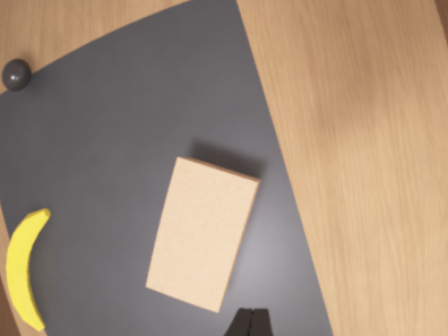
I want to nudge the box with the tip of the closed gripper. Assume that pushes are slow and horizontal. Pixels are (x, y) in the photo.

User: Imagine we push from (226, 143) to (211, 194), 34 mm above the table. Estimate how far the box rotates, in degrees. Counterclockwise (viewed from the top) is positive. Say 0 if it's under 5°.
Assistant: 0
